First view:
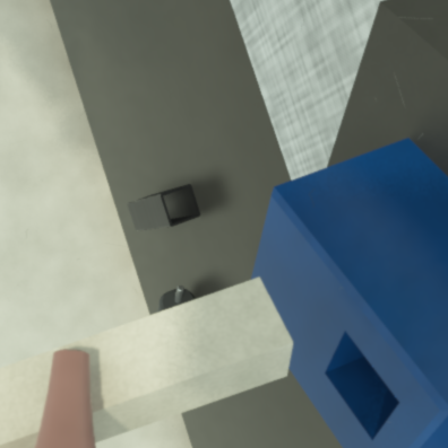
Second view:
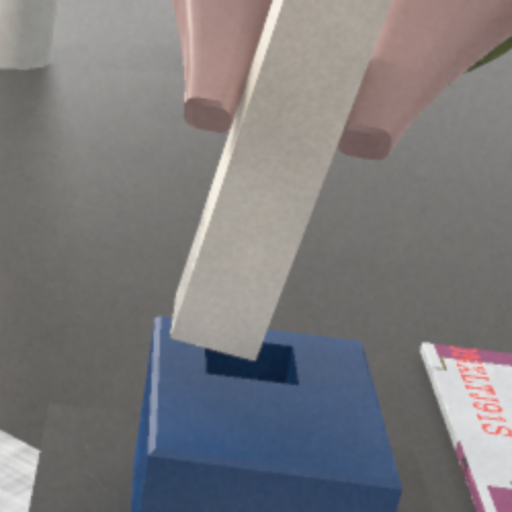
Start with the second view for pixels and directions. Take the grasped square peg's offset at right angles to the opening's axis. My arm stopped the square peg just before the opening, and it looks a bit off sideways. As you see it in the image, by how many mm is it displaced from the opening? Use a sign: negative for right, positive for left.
+6.4 mm
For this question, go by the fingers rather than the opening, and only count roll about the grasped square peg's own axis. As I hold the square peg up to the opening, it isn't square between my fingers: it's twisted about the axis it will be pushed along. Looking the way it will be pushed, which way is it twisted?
Counterclockwise
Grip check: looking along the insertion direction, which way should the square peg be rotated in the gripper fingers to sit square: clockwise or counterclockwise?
Clockwise
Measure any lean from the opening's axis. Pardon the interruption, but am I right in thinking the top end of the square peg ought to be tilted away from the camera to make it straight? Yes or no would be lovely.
Yes
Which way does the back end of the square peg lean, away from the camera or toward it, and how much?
Toward the camera, 6 degrees.
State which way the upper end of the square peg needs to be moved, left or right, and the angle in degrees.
Left, 9 degrees
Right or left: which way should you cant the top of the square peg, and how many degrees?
Left, 9 degrees
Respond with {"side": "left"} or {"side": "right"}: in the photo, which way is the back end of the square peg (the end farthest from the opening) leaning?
{"side": "right"}
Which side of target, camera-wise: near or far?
Near.
